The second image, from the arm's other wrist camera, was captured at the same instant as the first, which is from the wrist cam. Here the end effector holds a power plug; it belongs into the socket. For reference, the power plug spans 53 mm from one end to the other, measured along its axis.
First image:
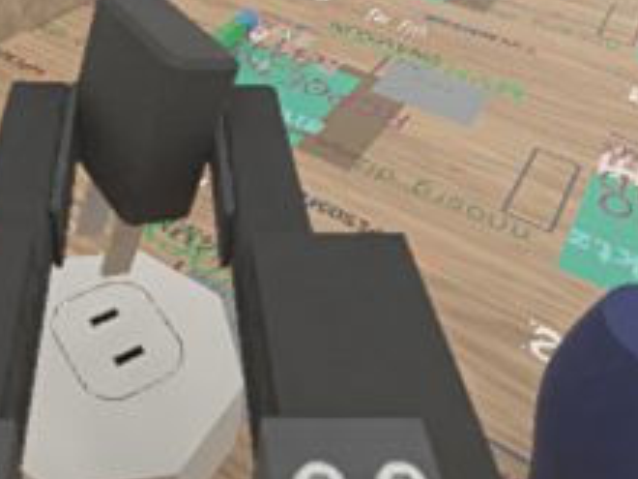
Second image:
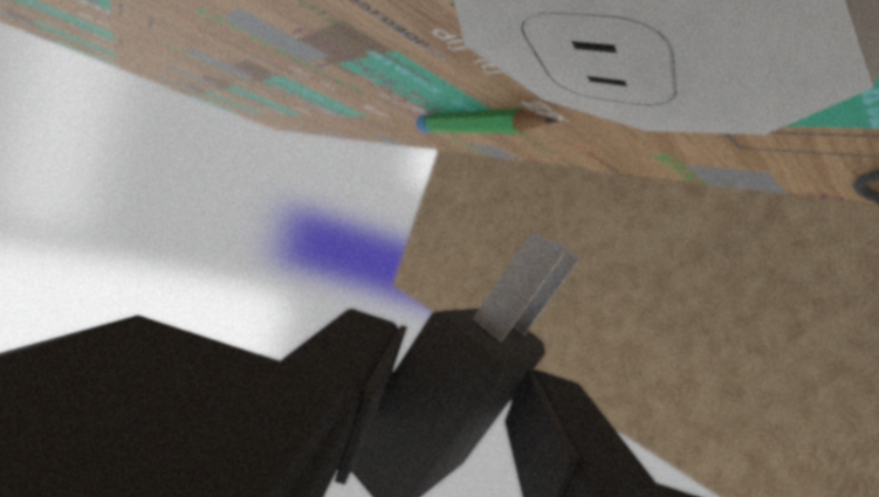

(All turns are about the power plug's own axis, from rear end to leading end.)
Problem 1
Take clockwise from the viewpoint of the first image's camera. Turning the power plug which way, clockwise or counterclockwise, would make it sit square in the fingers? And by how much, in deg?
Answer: 29 degrees clockwise
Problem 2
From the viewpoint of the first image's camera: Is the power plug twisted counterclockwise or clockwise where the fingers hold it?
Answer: Counterclockwise
